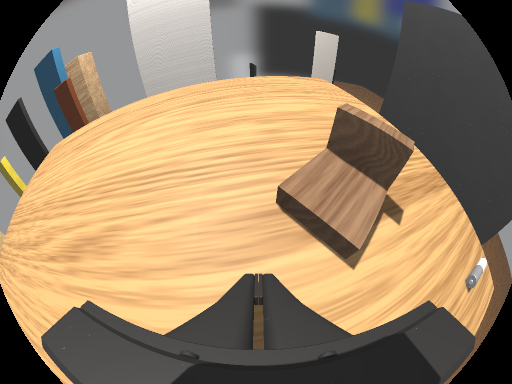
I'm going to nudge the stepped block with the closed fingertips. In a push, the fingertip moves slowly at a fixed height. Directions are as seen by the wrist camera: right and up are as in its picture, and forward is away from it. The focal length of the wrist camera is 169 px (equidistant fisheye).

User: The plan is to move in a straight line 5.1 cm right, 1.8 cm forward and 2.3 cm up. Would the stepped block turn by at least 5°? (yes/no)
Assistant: yes
